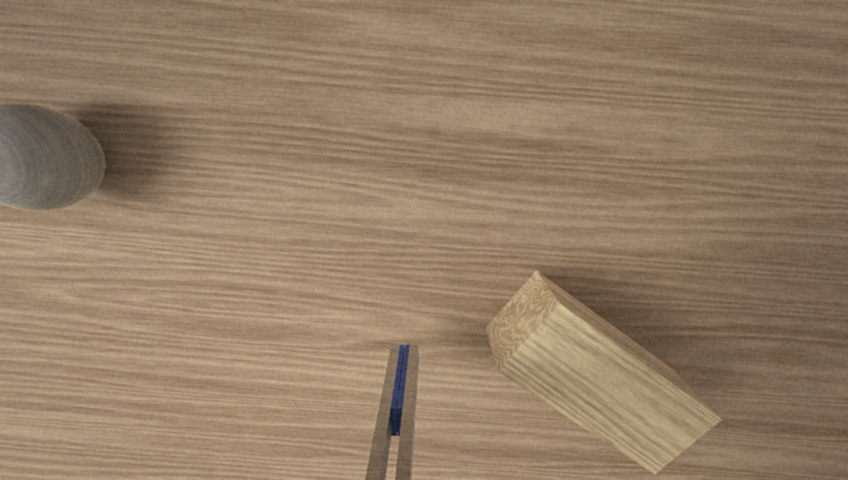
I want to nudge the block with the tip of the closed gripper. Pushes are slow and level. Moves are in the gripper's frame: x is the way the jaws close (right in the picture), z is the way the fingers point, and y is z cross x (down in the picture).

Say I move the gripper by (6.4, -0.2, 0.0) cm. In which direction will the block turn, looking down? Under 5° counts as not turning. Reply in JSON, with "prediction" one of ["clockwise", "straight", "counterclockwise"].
{"prediction": "clockwise"}
